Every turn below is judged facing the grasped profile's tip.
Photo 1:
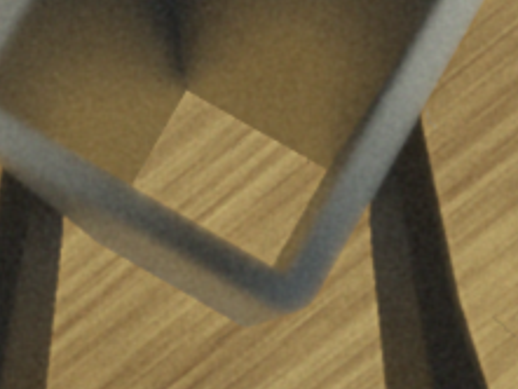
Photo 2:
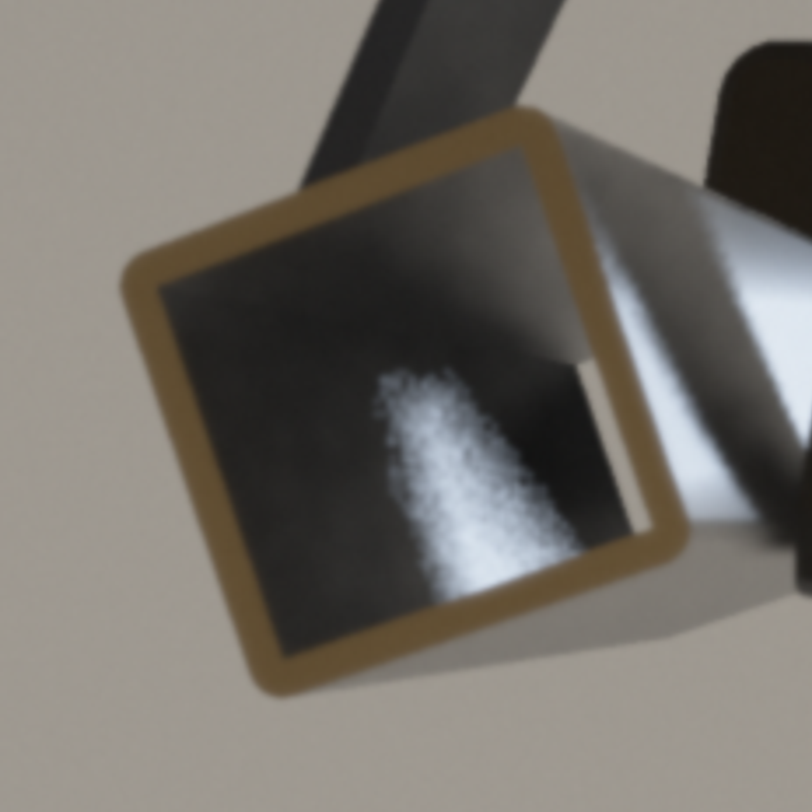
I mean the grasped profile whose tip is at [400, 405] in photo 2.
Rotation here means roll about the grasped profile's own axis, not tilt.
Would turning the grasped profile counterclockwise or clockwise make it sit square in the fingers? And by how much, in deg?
Clockwise, 30 degrees
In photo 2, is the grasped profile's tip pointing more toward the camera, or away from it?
Toward
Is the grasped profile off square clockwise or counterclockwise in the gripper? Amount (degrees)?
Counterclockwise, 30 degrees
